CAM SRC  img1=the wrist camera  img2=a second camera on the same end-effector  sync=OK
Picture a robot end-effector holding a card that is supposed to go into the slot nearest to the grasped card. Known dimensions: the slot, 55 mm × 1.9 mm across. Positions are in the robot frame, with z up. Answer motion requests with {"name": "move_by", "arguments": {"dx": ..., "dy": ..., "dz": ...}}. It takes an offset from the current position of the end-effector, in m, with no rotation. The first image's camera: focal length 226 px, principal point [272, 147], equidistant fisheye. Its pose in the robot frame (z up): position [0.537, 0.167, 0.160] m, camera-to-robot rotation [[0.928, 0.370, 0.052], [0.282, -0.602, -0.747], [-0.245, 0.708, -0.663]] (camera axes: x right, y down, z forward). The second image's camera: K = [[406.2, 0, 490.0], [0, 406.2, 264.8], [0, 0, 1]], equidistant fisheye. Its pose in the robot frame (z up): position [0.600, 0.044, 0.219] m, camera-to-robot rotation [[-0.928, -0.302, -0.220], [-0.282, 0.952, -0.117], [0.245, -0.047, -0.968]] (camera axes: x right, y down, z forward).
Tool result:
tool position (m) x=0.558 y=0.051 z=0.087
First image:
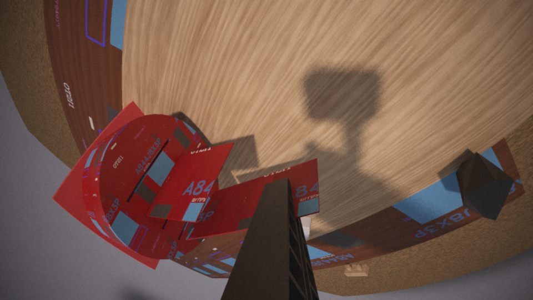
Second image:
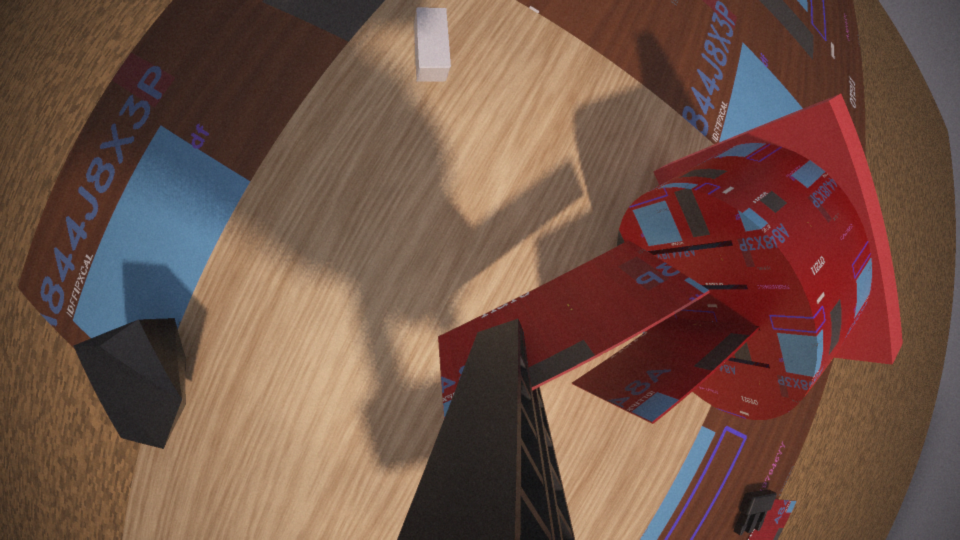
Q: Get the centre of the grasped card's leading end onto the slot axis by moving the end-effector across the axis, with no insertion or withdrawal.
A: {"name": "move_by", "arguments": {"dx": 0.000, "dy": 0.000, "dz": -0.004}}
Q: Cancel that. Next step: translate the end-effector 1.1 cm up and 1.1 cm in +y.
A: {"name": "move_by", "arguments": {"dx": 0.000, "dy": 0.011, "dz": 0.011}}
